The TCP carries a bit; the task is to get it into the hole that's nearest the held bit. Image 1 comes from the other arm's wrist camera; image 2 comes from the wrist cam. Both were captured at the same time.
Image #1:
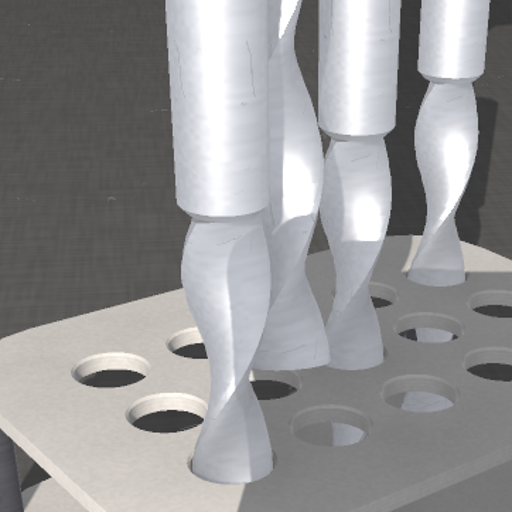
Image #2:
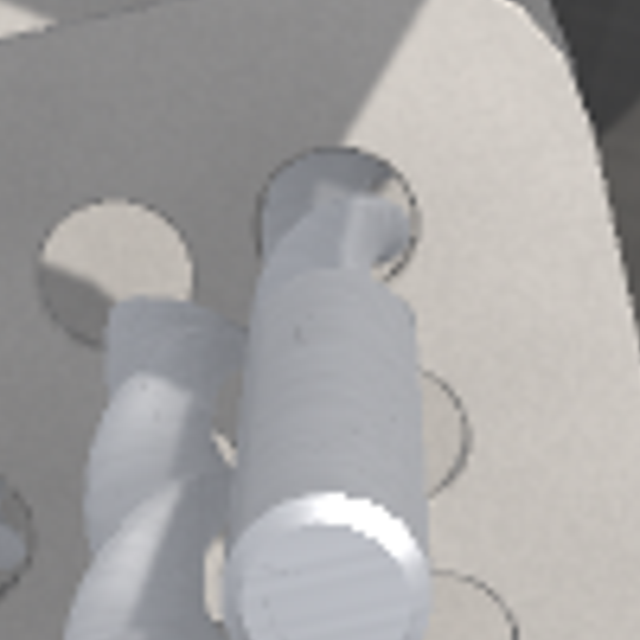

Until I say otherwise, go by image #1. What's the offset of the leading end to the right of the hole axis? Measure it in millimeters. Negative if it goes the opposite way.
-5.5
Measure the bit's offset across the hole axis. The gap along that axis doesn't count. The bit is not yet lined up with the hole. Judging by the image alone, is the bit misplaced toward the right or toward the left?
Toward the left
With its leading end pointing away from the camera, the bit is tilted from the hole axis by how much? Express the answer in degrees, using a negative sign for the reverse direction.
-4.1
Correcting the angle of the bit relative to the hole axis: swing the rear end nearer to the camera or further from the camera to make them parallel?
nearer
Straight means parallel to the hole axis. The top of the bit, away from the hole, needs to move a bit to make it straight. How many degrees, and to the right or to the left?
2.9° to the right
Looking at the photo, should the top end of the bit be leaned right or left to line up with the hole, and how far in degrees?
Right, 2.9°
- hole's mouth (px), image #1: [330, 424]
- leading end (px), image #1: [290, 363]
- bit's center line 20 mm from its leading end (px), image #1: [282, 212]
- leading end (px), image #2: [182, 334]
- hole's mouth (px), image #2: [114, 278]
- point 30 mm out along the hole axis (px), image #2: [85, 389]
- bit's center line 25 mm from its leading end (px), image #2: [172, 466]
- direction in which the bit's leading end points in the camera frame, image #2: [0.05, -0.35, 0.93]
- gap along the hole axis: 9.6 mm
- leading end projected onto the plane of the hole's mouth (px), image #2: [188, 300]
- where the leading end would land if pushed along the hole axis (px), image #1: [291, 426]
